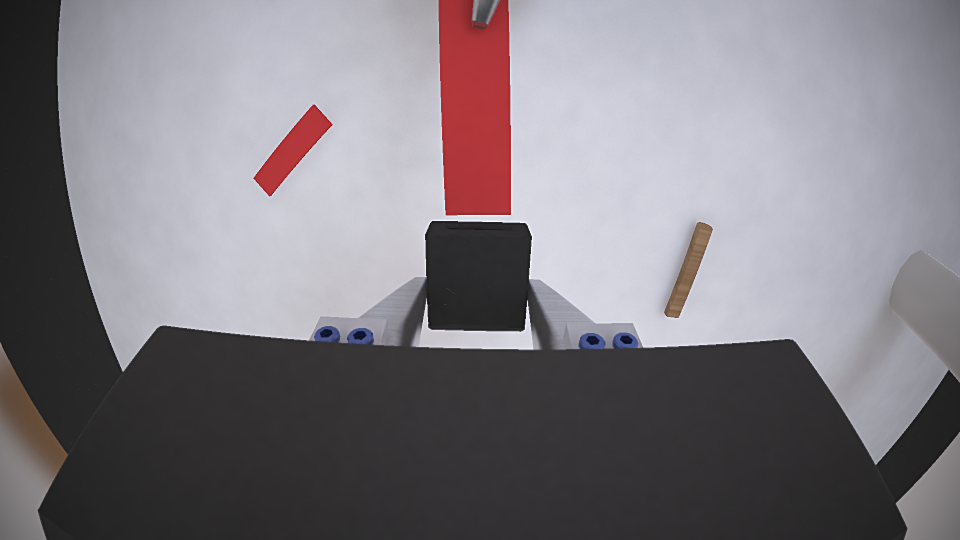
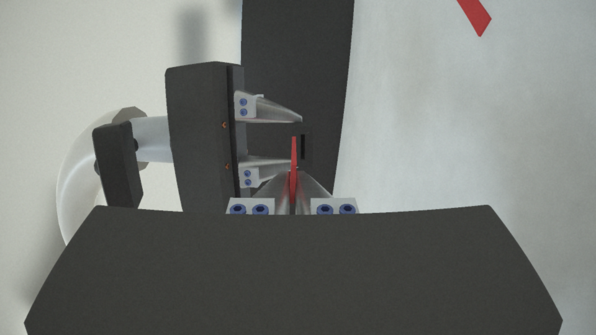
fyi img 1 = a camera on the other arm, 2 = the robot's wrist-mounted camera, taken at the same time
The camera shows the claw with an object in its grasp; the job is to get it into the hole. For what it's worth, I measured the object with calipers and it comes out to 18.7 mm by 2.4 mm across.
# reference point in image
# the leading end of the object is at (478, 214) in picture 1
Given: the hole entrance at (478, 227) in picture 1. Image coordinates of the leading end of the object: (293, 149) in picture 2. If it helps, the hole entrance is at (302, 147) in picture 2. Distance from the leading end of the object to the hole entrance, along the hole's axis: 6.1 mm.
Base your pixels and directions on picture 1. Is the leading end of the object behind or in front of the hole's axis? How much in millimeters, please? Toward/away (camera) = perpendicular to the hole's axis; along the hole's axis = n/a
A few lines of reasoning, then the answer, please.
Picture 1: tip at (478, 214), hole at (478, 227)
Picture 2: tip at (293, 149), hole at (302, 147)
Let g be the gap along the axis, d the offset away from picture 1's camera, and s the offset to the right in picture 1
s ≈ -0.2 mm
In picture 1 it looks 3.9 mm out along the axis: 0.96 g + 0.28 d = 3.9
In picture 2 it looks -7.0 mm across the axis (right is positive): 0.99 d - 0.15 s = -7.0
Solving: g = 6.1 mm, d = -7.1 mm
So: In front, 7.1 mm
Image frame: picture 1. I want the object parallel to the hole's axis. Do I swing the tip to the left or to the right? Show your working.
Tip at (478, 214)
50 mm back along its center line: (474, 37)
If it were straight, that would be at (482, 37)
The difference has a component of 8.1 px to the left
At about 3.74 px/mm, that's 8.1 / 3.74 = 2.2 mm
Its rear end leans asin(2.2 / 50) = 3° that way, so its tip points to the right
So: Left
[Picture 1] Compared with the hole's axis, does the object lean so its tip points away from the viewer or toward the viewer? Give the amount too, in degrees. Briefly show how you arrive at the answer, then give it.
If it were straight, the object would be seen about 76° from end-on
It's seen about 76° from end-on
Its rear end leans 76 - 76 = 0°
So: 0 deg
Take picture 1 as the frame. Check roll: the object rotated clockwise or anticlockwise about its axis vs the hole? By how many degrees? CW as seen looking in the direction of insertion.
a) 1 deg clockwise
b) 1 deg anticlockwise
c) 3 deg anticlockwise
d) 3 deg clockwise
d
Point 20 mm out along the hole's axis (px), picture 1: (480, 163)
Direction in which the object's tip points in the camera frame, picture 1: [0.02, 0.92, 0.38]
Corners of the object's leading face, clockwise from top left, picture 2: (292, 136), (295, 136), (294, 161), (291, 161)
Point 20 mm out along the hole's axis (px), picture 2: (304, 154)
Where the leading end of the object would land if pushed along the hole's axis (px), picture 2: (293, 146)
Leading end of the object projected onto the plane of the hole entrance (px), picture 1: (477, 234)
